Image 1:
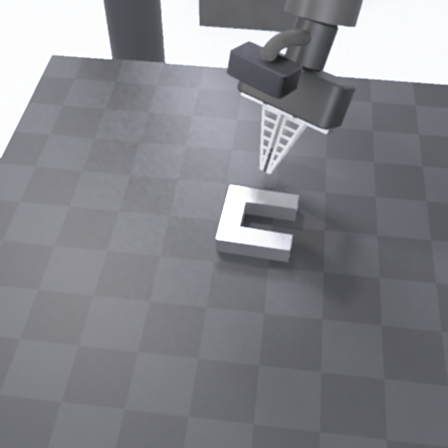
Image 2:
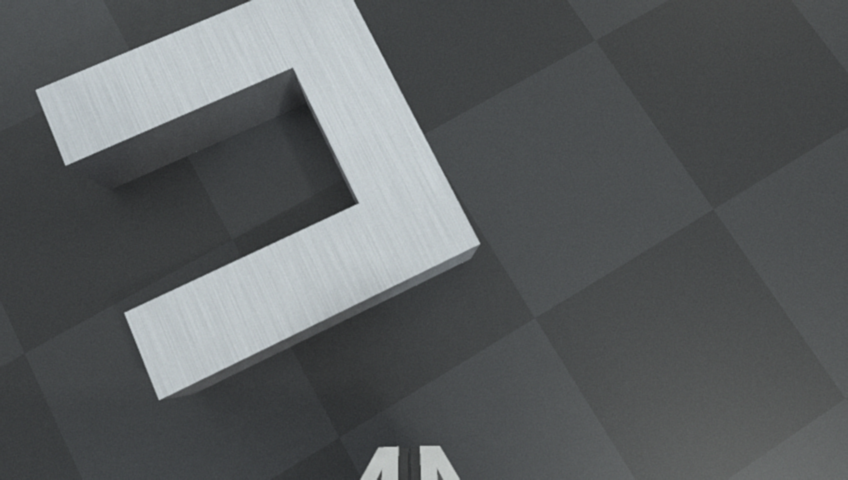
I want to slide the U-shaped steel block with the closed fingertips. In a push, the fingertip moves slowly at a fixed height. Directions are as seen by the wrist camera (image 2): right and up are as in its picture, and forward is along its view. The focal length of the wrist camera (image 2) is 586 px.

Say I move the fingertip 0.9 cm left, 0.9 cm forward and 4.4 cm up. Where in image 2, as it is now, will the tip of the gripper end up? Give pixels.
(368, 233)

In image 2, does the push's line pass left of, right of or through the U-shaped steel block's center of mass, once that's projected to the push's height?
Right of it

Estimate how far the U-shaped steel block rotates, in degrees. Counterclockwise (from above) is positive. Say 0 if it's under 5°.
7

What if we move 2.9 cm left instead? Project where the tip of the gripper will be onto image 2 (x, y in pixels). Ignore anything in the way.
(259, 456)

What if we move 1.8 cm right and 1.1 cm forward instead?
(493, 437)
